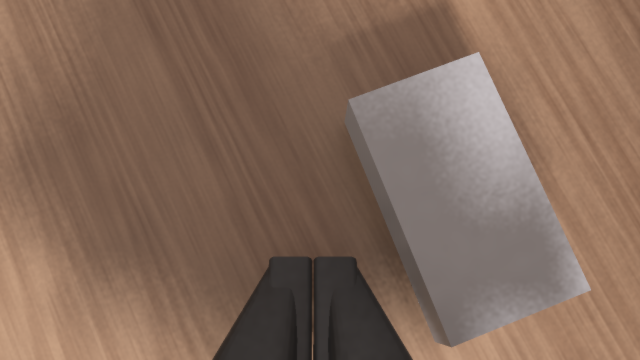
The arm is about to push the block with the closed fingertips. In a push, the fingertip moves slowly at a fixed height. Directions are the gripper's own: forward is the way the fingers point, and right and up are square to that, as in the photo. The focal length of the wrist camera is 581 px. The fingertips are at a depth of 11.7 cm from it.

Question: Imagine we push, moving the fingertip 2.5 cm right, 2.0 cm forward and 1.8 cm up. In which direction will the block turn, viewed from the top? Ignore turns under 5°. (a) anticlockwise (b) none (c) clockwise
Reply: c
